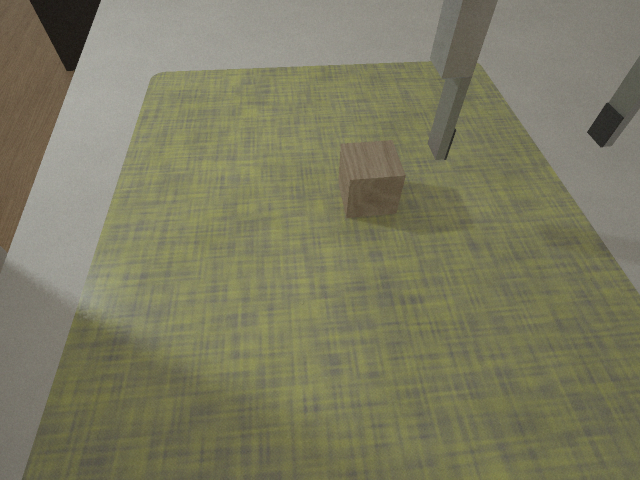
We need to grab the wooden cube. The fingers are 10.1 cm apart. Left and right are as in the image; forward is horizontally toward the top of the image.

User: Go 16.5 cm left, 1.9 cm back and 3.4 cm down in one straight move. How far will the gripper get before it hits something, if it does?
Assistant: About 12.4 cm
